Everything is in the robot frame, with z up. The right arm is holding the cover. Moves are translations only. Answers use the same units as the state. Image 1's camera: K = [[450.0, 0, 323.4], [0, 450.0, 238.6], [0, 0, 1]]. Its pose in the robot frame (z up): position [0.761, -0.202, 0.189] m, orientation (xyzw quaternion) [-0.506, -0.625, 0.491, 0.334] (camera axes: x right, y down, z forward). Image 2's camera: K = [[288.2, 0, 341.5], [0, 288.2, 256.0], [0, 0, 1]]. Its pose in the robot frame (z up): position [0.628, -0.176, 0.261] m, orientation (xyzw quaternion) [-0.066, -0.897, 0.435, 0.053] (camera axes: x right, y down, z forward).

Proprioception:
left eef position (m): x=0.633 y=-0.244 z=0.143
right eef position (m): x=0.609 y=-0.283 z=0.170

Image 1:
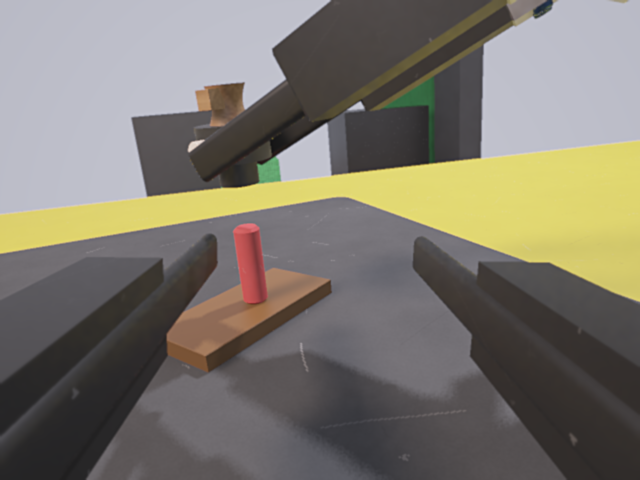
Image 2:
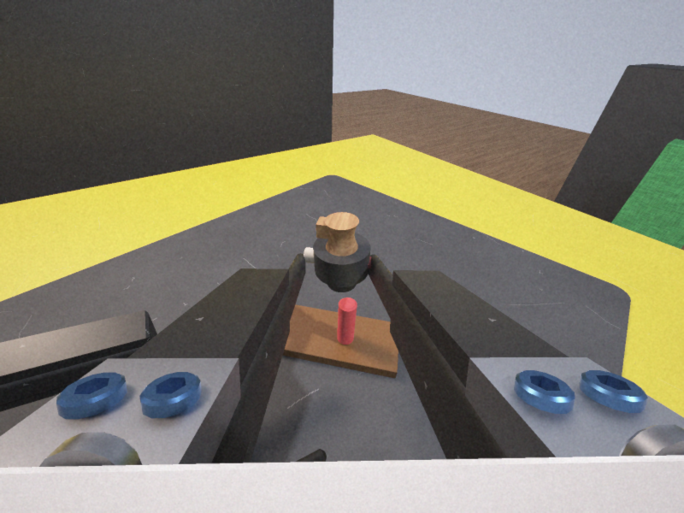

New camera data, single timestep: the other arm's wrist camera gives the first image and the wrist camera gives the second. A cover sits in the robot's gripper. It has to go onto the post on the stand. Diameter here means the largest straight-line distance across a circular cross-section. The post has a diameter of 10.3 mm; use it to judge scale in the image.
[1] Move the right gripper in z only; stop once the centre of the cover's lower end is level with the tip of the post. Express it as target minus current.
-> x=0.000 y=0.000 z=-0.018
